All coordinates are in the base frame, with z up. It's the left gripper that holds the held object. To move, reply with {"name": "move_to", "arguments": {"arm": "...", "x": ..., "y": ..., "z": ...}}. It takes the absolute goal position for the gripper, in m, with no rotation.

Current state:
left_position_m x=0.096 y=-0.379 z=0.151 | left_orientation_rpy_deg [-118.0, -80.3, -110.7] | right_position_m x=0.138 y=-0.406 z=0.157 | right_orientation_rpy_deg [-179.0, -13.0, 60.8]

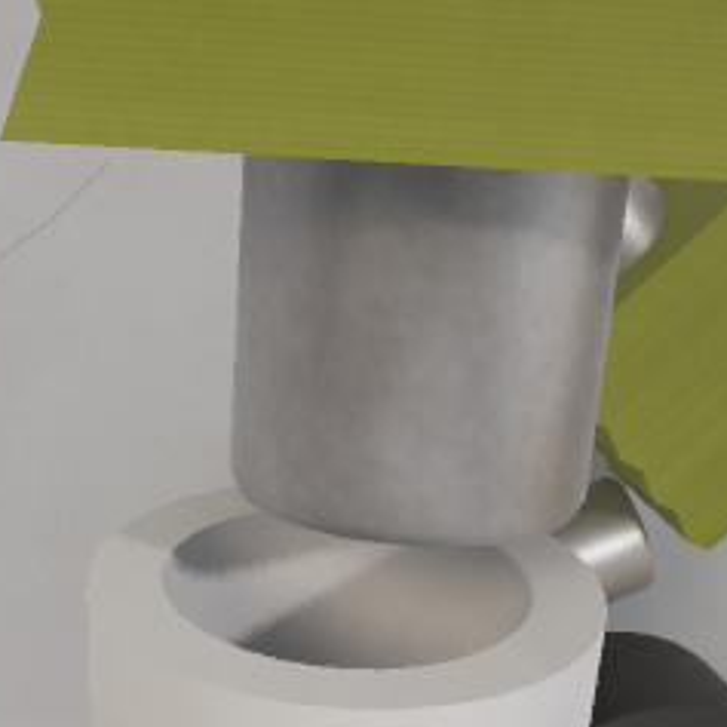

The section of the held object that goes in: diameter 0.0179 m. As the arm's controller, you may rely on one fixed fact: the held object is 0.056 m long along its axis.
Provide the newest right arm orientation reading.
[-179.0, -13.0, 60.8]
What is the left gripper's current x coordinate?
0.096 m
